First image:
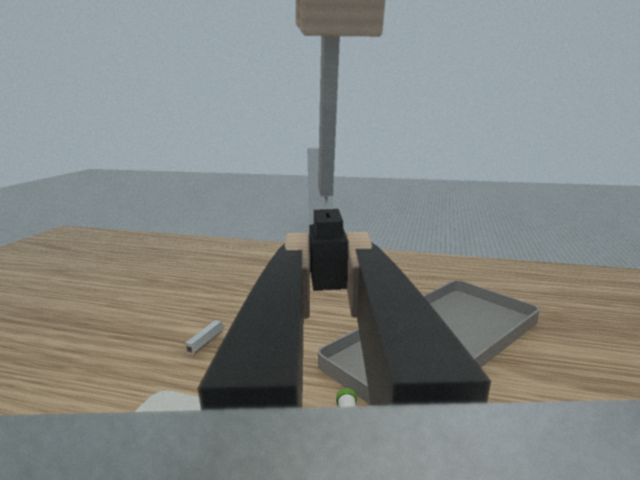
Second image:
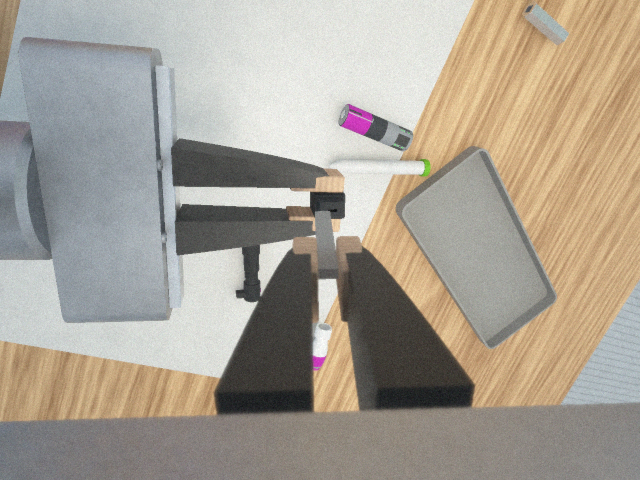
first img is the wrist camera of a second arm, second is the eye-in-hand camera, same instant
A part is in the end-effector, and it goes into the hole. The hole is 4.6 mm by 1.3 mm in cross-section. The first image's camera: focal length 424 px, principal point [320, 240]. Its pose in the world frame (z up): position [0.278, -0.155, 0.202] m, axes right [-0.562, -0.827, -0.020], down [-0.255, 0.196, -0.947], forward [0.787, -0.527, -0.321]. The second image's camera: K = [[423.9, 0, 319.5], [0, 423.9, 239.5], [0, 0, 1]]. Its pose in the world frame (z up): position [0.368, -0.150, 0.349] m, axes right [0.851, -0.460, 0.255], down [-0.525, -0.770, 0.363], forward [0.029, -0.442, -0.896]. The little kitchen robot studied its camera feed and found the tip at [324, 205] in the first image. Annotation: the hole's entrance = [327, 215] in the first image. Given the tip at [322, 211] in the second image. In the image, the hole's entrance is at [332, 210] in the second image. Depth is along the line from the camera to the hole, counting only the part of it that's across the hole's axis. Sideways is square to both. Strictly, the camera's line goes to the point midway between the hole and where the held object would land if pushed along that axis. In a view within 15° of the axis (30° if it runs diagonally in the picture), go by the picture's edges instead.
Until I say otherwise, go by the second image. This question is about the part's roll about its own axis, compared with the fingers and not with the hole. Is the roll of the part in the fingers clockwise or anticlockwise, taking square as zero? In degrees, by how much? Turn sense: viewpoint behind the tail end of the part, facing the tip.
0°
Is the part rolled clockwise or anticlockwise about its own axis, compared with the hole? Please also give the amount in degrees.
anticlockwise, 1°
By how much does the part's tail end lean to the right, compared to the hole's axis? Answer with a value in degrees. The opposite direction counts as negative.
-7
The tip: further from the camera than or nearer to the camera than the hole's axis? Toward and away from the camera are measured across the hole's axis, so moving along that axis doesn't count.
nearer
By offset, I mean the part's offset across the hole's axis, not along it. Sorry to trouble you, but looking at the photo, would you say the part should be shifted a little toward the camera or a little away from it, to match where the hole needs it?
away
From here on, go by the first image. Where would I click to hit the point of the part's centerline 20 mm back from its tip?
[326, 141]
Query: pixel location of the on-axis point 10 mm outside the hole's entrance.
[327, 185]
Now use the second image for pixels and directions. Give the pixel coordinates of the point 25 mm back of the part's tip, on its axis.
[324, 232]
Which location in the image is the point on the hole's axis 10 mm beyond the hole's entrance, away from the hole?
[336, 217]
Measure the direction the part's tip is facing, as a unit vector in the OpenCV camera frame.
[-0.03, -0.39, 0.92]
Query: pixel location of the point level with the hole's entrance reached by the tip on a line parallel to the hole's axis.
[320, 207]
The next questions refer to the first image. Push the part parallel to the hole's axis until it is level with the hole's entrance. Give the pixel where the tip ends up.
[324, 222]
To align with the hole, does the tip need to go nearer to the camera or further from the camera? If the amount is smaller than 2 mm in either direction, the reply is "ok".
further
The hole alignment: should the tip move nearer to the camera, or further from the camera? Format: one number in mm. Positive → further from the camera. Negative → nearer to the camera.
6.1
